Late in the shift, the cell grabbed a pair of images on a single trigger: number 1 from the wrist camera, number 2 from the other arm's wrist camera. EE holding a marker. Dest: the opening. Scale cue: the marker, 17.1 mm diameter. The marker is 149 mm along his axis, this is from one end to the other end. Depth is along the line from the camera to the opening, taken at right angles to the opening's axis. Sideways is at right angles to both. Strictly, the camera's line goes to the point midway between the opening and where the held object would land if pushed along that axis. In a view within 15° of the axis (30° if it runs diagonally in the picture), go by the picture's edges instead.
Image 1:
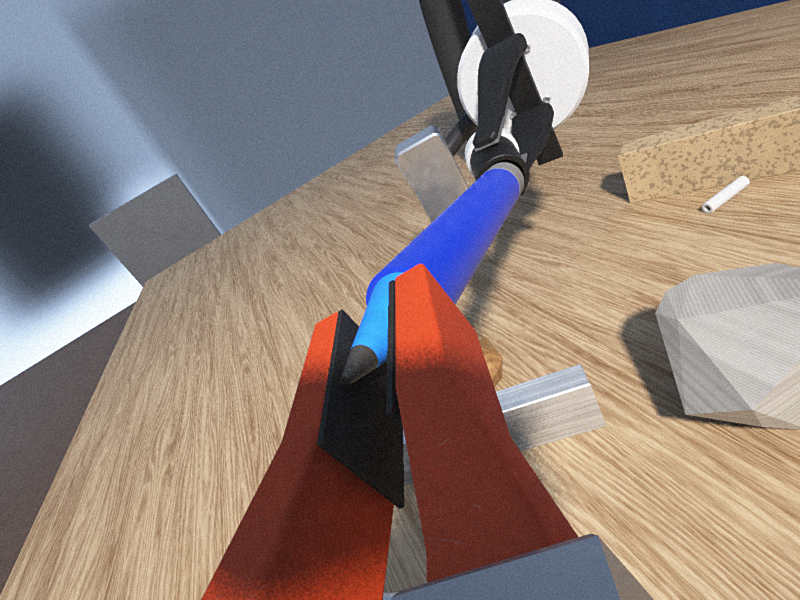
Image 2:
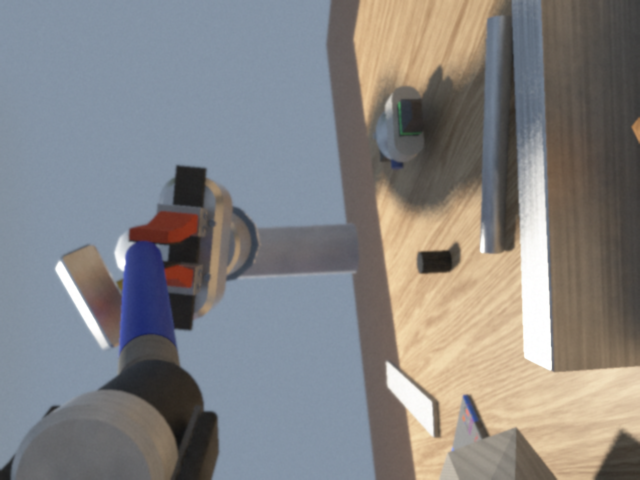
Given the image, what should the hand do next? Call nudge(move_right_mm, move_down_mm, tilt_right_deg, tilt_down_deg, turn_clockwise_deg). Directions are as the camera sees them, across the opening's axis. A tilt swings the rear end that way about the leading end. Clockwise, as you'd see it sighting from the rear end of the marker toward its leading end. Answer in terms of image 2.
nudge(6.8, 0.6, 19, 13, 0)
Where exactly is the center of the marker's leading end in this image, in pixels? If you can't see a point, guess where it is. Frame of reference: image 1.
(503, 182)
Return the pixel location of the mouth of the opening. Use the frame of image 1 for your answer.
(503, 180)
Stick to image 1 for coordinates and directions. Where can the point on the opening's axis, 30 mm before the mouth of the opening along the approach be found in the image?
(517, 209)
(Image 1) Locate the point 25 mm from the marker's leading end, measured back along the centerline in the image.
(492, 196)
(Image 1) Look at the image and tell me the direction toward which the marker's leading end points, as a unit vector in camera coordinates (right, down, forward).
[0.35, -0.42, 0.84]
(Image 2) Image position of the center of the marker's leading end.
(150, 384)
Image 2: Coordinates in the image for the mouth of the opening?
(155, 407)
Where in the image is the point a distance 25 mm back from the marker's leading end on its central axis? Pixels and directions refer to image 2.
(148, 345)
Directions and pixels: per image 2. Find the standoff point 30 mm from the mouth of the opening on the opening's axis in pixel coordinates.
(187, 373)
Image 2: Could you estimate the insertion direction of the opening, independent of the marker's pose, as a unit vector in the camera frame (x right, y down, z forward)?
[-0.01, 0.03, -1.00]
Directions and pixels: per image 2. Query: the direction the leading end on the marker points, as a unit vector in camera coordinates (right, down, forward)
[0.31, 0.25, -0.92]
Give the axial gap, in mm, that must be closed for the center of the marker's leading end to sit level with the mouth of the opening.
16.8 mm
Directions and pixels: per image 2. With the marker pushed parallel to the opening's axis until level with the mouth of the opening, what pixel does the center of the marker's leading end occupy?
(127, 405)
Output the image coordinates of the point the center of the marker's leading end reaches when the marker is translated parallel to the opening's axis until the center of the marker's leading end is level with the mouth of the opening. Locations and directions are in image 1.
(496, 168)
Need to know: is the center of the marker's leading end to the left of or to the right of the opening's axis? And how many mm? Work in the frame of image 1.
0.5 mm left
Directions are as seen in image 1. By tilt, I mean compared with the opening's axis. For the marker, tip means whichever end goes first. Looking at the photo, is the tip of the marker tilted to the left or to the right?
To the right.
